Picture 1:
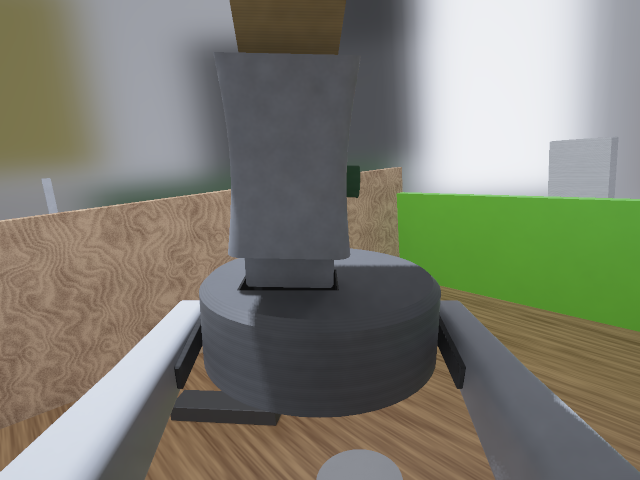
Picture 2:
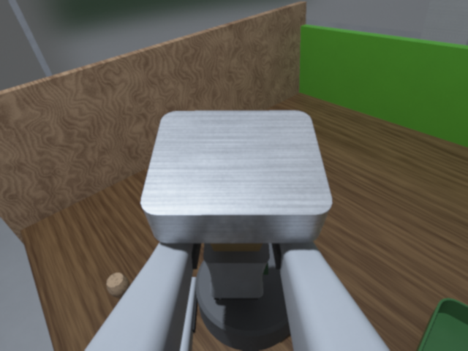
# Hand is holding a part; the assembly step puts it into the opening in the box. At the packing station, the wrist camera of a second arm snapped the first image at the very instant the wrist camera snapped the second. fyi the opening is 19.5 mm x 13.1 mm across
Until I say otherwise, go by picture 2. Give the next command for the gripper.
Swing the part's tail end 10° to the far side, pivoting on its tip. Then slide it straight in.
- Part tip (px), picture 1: (291, 275)
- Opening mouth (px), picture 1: (290, 279)
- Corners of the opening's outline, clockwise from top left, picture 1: (249, 270), (335, 270), (337, 290), (238, 290)
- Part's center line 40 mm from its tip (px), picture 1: (290, 69)
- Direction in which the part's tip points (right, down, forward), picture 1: [-0.02, 0.92, 0.39]
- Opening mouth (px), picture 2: (235, 285)
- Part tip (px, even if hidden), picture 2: (236, 285)
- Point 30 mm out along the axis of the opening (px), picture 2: (234, 245)
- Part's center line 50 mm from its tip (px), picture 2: (236, 230)
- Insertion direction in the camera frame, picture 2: [0.03, 0.77, 0.63]
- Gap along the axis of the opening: 1.1 mm
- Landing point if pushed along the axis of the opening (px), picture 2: (236, 287)
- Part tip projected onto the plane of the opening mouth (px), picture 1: (291, 280)
